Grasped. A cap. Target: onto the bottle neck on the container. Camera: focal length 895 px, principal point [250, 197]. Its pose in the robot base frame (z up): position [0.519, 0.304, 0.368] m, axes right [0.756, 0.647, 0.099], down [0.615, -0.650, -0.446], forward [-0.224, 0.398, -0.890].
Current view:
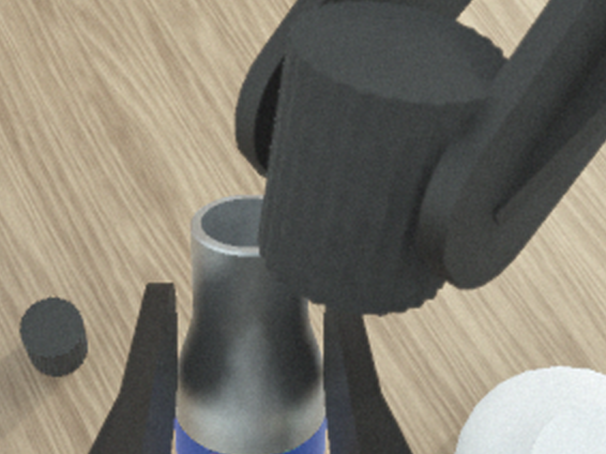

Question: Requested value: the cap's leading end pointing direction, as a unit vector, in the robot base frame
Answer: [0.28, -0.37, -0.89]

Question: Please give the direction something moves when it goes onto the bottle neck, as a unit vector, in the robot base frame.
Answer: [0.44, -0.39, -0.81]

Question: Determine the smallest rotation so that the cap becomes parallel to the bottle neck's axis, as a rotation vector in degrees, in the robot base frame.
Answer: [-2, -9, 3]

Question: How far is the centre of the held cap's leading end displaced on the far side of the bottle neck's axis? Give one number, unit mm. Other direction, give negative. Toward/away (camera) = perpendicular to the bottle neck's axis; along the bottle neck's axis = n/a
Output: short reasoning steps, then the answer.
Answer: Leading end at [352, 249], bottle neck at [250, 221]
Gap along the axis ≈ 5.3 mm
Pushed straight on, it lands at [350, 284]
Its miss has a component of 59.0 px nearer to the camera
Scale that way ≈ 3.78 px/mm
Offset = 59.0 / 3.78 = 15.6 mm
So: -15.6

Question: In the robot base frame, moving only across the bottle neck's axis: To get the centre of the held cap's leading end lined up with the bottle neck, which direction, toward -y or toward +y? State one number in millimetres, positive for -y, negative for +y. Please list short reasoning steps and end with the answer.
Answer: Move to the right ≈ -14.1 mm, along [0.78, 0.61, 0.13]
Move further from the camera ≈ 15.6 mm, along [-0.44, 0.70, -0.57]
y: -14.1 × 0.61 + 15.6 × 0.7 = 2.3 mm
So: -2.3

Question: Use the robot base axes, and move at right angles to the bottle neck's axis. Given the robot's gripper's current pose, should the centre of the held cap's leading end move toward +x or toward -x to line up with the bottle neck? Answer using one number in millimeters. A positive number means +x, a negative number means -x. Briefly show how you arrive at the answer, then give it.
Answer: Move to the right ≈ -14.1 mm, along [0.78, 0.61, 0.13]
Move further from the camera ≈ 15.6 mm, along [-0.44, 0.70, -0.57]
x: -14.1 × 0.78 + 15.6 × -0.44 = -17.9 mm
So: -17.9

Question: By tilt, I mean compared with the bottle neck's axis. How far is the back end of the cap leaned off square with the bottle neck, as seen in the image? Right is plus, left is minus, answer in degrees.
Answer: 7°

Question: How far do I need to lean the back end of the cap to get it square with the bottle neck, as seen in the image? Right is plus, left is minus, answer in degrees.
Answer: -7°

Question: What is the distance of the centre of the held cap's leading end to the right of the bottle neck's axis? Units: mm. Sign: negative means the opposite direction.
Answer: 14.1

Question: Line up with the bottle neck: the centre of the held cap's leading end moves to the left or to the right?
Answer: Left

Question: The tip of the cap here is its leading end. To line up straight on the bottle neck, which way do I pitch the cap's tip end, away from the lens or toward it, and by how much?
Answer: Toward the lens, 7°

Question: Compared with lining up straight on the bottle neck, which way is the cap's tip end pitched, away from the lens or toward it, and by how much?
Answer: Away from the lens, 7°

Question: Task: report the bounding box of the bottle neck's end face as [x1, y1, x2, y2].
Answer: [189, 193, 311, 253]

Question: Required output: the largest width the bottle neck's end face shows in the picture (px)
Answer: 121

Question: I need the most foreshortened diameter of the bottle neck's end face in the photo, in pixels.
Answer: 60

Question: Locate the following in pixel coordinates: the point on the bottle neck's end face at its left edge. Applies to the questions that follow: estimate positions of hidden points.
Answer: [190, 219]

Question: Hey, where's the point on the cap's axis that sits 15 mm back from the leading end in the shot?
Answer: [375, 151]

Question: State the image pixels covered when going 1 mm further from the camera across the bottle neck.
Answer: 3.4

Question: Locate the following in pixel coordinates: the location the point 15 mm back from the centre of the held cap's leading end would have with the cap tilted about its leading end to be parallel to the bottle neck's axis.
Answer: [359, 143]
